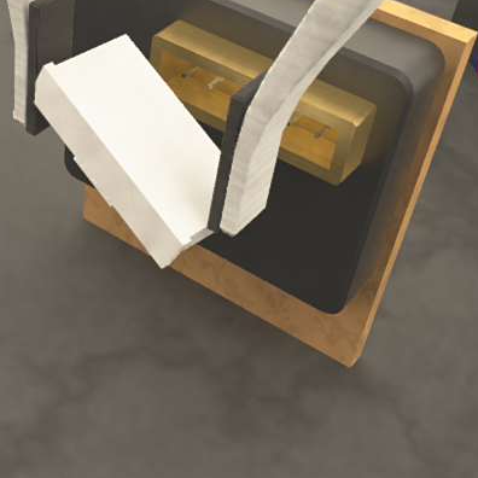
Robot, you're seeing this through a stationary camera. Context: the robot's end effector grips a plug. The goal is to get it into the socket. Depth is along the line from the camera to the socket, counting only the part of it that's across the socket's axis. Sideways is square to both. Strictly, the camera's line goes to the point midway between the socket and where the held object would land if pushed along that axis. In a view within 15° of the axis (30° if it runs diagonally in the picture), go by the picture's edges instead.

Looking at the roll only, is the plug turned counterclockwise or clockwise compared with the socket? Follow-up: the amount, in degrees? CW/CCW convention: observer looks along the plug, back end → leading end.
clockwise, 24 degrees

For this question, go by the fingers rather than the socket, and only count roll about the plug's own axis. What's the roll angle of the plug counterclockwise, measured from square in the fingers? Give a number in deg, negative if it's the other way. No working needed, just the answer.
-24

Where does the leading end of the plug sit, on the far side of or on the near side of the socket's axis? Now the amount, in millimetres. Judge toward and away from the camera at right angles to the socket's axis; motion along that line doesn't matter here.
far side, 2.0 mm

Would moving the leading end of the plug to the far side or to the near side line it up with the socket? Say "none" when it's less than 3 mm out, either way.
none

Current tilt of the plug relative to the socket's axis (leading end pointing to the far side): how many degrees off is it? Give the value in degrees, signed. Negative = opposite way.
-5

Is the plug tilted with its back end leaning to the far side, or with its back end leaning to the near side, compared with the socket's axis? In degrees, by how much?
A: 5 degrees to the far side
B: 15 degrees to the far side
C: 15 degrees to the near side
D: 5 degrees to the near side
A

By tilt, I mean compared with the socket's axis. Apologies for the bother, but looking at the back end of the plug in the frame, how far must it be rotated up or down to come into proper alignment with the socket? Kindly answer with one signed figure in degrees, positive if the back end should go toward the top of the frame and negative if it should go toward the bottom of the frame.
-7°

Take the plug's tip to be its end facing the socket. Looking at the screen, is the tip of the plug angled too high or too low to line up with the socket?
Too low
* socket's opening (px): x=243, y=108
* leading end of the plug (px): x=181, y=126
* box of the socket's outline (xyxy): [157, 50, 339, 169]
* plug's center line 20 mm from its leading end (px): x=103, y=167
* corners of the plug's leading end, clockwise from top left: x=127, y=33, x=257, y=195, x=235, y=219, x=110, y=61
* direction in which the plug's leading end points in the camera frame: [0.76, -0.43, 0.49]
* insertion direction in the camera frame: [0.65, -0.51, 0.56]

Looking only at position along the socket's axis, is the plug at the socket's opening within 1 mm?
no
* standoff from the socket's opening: 14.1 mm
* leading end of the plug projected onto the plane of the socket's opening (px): x=222, y=94
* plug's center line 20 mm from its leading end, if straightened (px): x=116, y=175
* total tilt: 9 degrees
